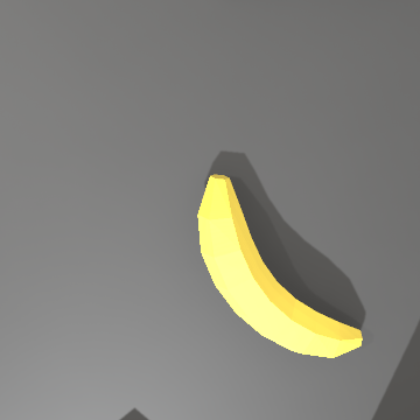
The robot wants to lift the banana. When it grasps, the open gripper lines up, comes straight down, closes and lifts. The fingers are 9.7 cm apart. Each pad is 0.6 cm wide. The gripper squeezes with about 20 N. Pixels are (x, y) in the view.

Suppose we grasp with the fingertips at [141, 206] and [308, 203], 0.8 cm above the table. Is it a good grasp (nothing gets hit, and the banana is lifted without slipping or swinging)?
Yes.
